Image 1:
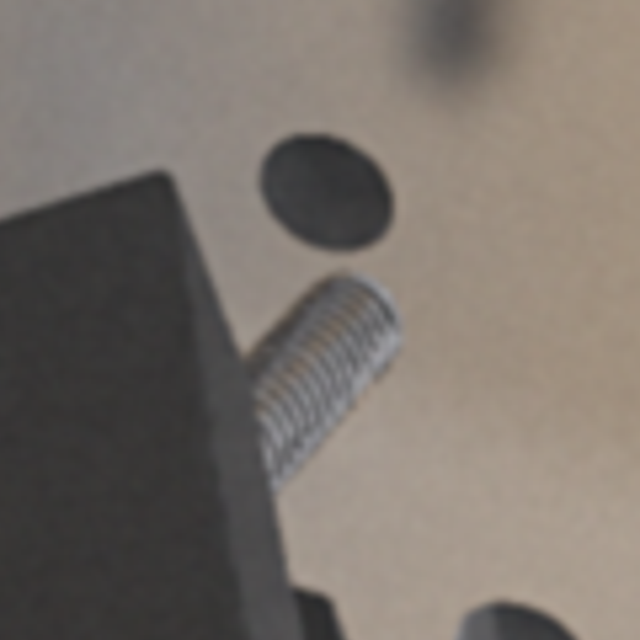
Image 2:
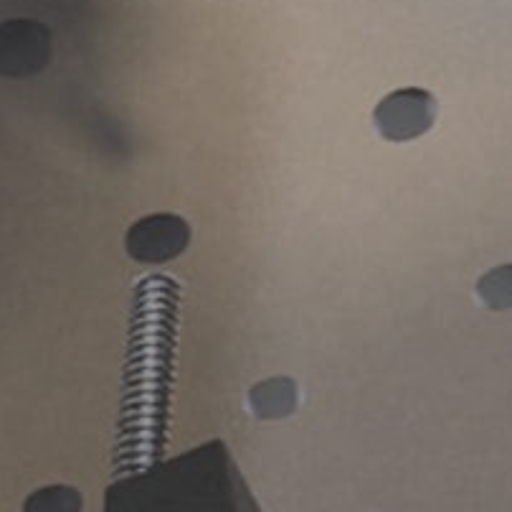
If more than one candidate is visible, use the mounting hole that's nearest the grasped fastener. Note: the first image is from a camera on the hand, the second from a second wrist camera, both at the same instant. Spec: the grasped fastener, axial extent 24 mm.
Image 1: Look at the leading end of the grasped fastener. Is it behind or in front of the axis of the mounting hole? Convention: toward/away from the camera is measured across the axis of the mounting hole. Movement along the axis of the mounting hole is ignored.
In front
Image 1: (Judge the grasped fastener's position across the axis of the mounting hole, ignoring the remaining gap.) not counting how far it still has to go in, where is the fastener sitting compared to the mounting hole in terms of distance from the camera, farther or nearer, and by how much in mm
nearer, 1.5 mm
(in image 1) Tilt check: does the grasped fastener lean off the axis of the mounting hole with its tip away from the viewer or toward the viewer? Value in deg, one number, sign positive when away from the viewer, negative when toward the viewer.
14
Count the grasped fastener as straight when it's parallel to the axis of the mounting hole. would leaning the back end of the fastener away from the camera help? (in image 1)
yes
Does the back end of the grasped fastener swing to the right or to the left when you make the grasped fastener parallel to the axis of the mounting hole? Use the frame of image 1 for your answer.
Right
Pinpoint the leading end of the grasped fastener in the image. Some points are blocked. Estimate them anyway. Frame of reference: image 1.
(355, 321)
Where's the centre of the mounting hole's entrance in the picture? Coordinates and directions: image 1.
(326, 193)
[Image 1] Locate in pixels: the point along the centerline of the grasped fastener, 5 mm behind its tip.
(288, 392)
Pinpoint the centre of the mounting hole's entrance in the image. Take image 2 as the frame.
(157, 238)
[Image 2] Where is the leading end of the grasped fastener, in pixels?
(158, 285)
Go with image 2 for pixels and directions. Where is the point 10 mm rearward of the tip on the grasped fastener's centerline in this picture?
(141, 446)
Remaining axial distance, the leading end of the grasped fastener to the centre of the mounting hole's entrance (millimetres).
5.9 mm
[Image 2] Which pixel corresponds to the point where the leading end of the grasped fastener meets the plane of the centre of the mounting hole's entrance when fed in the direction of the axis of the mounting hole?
(140, 211)
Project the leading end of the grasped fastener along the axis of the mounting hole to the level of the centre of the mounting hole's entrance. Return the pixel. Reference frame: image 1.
(407, 187)
